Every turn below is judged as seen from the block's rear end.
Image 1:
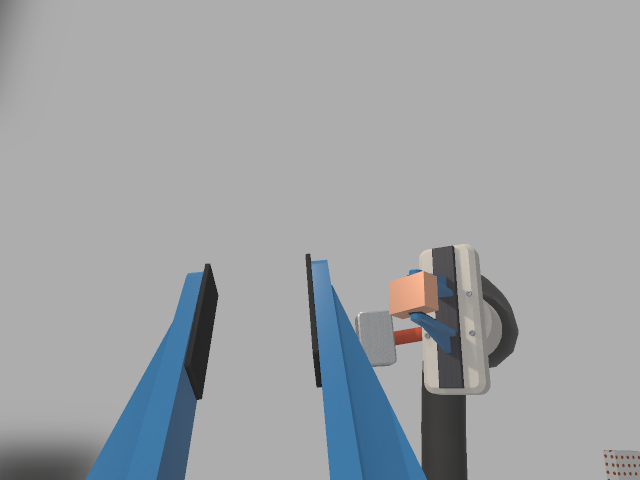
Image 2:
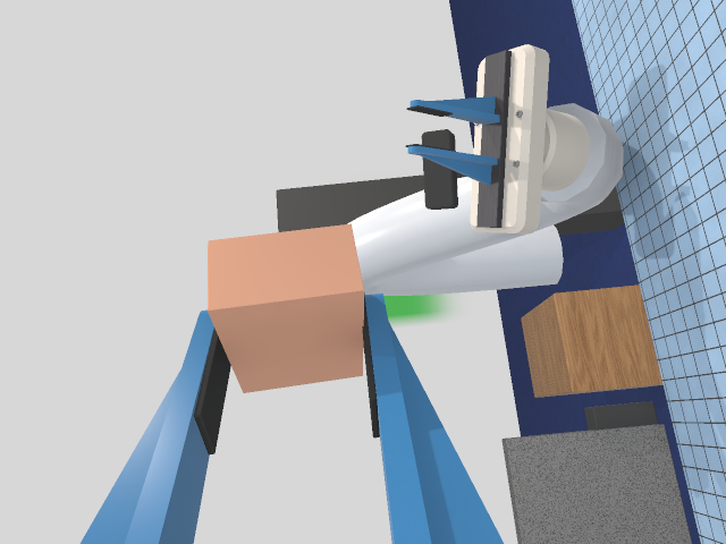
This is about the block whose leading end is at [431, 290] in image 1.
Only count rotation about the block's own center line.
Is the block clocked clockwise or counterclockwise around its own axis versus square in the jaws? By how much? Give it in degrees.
4.1 degrees counterclockwise
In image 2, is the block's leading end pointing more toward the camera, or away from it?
Away
